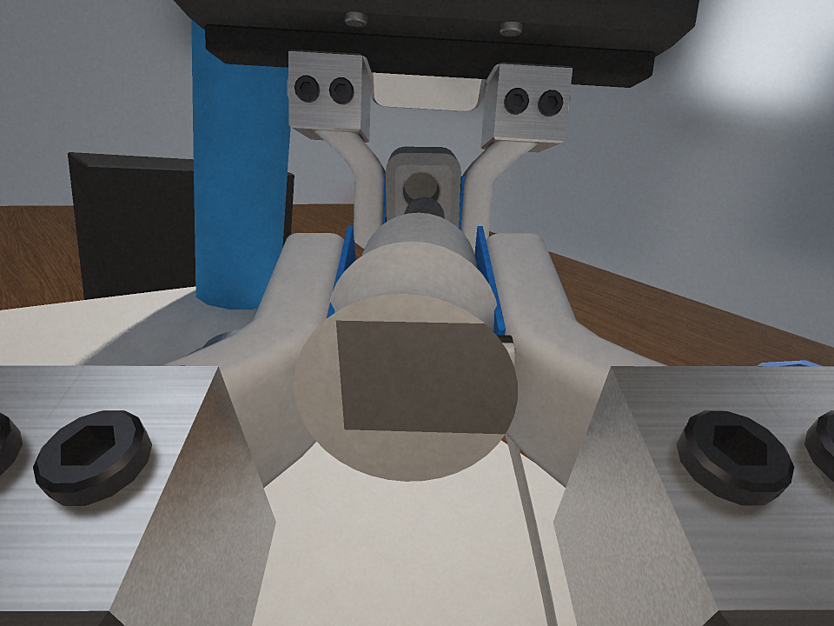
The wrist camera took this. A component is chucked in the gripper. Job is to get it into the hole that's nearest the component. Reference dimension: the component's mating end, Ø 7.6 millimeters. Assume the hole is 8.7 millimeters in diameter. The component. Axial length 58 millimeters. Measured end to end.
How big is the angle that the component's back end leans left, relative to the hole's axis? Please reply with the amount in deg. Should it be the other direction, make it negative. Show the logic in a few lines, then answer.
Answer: Tip at (424, 216)
50 mm back along its center line: (410, 347)
If it were straight, that would be at (433, 347)
The difference has a component of 23.2 px left
At about 10.74 px/mm, that's 23.2 / 10.74 = 2.2 mm
Its back end leans asin(2.2 / 50) = 3° that way, so its tip points right
Answer: 3
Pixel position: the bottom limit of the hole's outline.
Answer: (421, 209)
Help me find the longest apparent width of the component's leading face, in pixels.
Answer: 40 px
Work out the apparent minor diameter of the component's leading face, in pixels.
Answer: 40 px
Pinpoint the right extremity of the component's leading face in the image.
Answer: (444, 217)
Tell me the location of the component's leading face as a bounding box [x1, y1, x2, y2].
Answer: [404, 196, 444, 236]
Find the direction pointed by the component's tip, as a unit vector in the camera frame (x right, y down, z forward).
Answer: [0.04, -0.42, 0.90]
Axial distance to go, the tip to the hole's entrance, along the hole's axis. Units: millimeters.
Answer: Unclear from nearly end-on: probably 21 to 34 mm. A side view would settle it.
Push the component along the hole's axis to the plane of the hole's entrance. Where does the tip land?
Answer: (422, 191)
